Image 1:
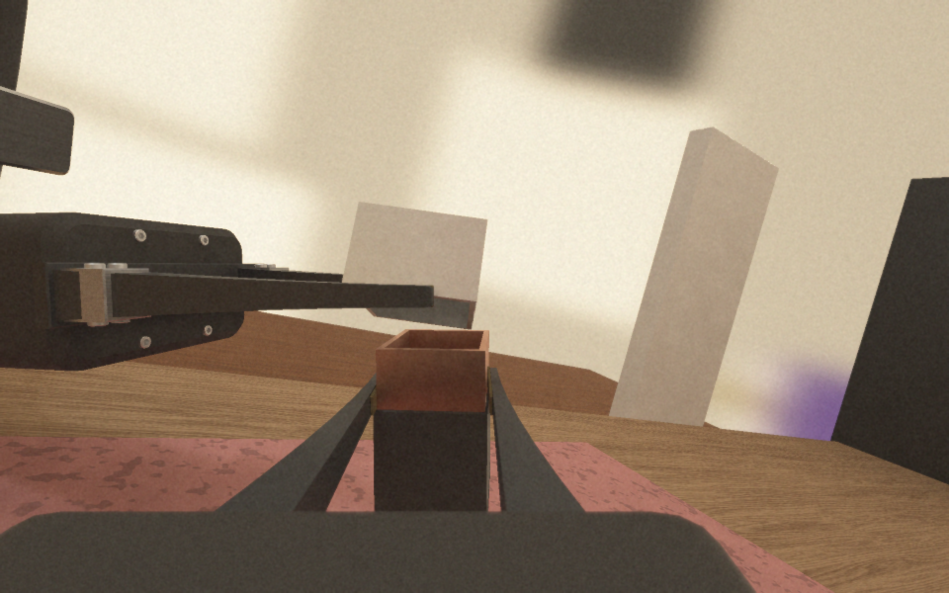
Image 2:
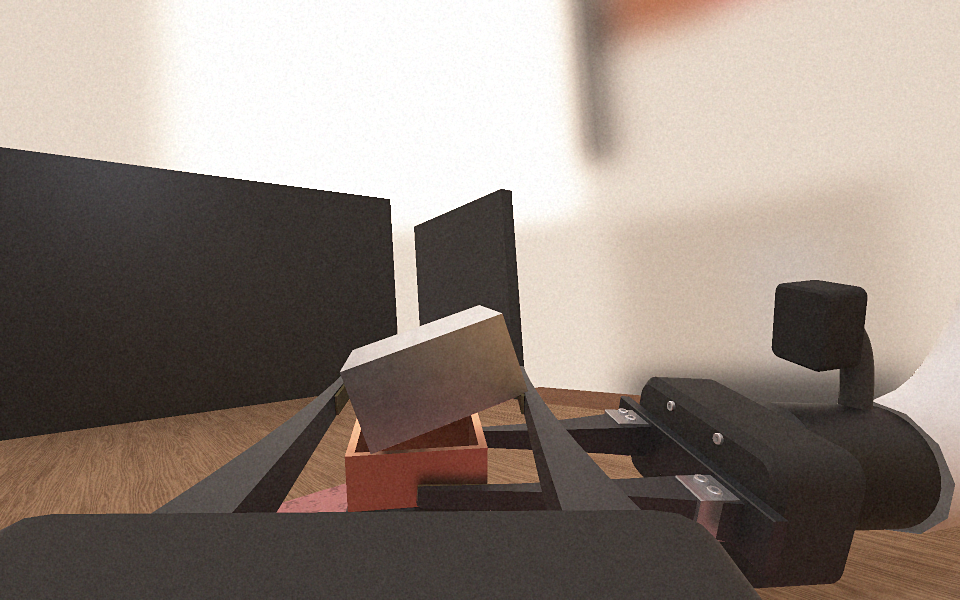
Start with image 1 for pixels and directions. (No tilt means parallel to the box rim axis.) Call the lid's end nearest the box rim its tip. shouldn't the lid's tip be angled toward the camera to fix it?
no
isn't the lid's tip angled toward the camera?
yes
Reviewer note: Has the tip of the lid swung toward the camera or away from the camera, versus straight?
The tip has swung 17° toward the camera.
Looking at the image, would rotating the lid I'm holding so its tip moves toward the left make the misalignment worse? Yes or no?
Yes
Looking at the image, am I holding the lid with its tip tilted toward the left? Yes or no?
Yes
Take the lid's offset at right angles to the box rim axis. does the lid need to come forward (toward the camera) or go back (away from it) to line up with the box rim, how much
back, 9.5 mm
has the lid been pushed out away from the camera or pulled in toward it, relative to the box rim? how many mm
pulled in toward the camera, 9.5 mm
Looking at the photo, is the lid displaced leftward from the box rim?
Yes
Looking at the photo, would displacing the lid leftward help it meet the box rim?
No
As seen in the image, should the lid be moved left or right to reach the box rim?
Right
